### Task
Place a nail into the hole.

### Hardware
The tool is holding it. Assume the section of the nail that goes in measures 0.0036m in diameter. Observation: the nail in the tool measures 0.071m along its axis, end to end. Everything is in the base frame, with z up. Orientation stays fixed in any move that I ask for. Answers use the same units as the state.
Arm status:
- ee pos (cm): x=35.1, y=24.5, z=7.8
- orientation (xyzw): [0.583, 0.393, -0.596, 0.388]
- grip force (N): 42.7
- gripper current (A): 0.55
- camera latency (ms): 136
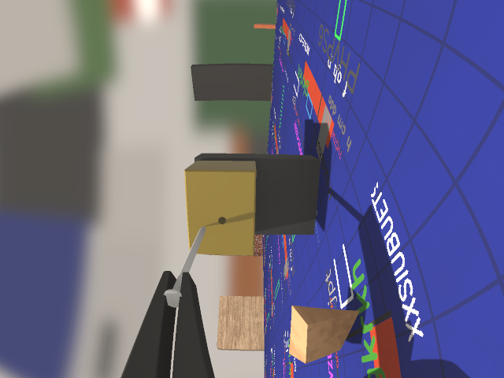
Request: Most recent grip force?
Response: 42.7 N
